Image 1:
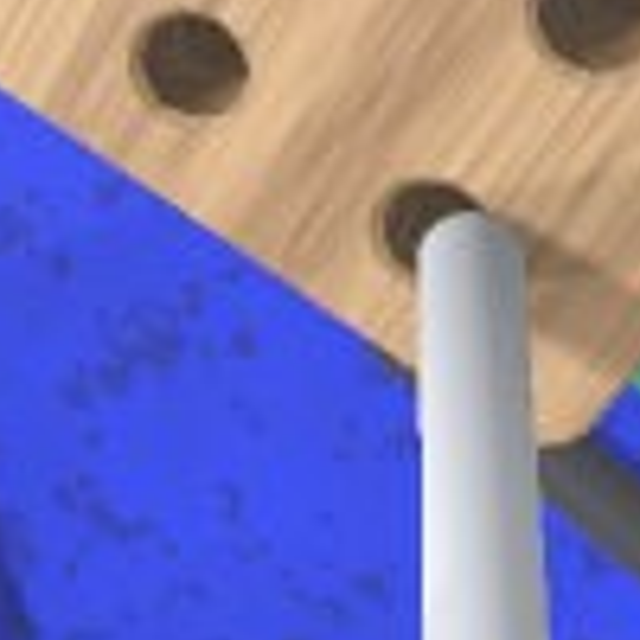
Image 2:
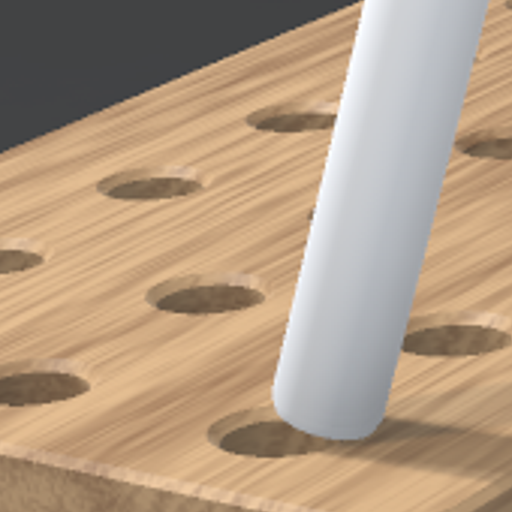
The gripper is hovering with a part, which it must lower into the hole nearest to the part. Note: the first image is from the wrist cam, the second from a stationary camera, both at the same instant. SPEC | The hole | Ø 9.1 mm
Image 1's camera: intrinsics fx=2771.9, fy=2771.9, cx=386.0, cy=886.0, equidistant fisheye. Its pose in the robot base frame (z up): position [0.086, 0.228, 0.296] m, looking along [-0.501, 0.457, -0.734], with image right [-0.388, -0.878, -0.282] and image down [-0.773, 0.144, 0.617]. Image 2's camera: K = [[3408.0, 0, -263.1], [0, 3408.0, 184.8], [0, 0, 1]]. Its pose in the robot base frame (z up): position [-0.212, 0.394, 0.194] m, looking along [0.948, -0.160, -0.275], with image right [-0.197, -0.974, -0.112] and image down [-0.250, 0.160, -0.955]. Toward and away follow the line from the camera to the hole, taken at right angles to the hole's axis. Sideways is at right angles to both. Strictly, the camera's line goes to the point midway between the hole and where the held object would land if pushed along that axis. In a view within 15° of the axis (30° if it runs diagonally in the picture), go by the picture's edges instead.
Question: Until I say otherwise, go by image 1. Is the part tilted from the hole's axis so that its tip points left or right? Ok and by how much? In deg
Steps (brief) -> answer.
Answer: Tip at [470, 252]
30 mm back along its center line: [479, 472]
If it were straight, that would be at [362, 435]
The difference has a component of 119.9 px right
At about 14.06 px/mm, that's 119.9 / 14.06 = 8.5 mm
Its rear end leans asin(8.5 / 30) = 16° that way, so its tip points left
Final answer: left, 16 degrees
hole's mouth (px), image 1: [434, 236]
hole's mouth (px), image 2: [280, 430]
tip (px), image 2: [324, 415]
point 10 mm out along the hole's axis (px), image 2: [270, 303]
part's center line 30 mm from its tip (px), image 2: [416, 41]
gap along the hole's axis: 1.2 mm
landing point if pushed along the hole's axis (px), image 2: [325, 430]
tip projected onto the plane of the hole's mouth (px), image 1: [474, 245]
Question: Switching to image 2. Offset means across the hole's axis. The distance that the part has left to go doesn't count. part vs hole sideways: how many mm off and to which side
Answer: 3.3 mm, right
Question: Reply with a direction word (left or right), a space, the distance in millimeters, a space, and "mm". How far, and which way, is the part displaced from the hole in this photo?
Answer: right 3.3 mm
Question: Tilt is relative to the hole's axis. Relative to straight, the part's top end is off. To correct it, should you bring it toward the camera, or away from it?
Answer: away
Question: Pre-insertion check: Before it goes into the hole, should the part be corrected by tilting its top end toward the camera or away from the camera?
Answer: Its top end should be tilted 6° away from the camera.
